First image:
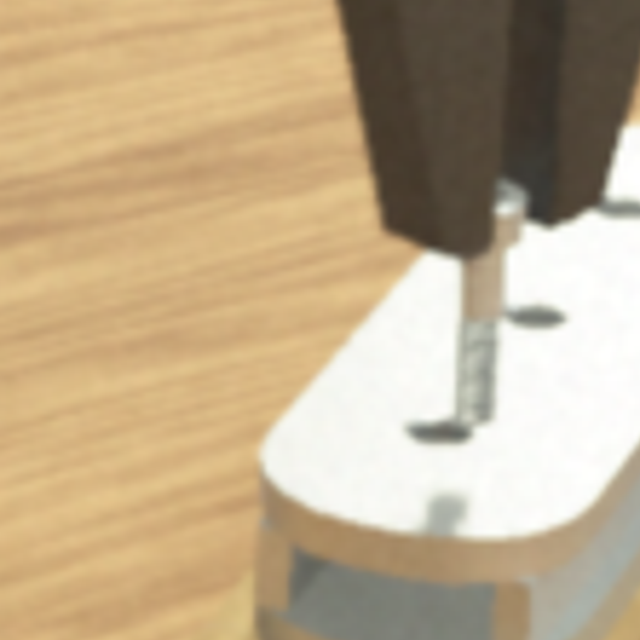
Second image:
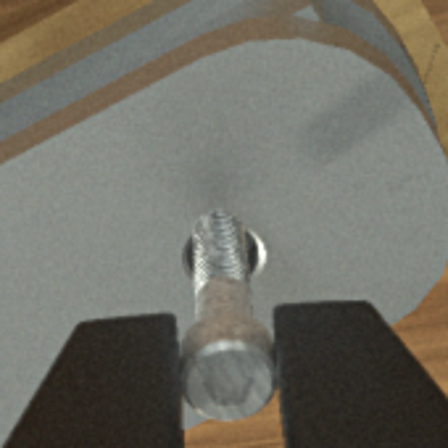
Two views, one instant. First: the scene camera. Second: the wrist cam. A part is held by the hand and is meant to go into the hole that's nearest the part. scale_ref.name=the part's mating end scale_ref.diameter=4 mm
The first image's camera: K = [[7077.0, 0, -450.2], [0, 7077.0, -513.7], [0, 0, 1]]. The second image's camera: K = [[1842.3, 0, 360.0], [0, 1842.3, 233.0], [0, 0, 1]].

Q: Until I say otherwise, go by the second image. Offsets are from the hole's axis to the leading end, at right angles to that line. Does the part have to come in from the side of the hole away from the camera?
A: No
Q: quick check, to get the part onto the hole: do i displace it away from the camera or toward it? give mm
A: away from the camera, 3.7 mm
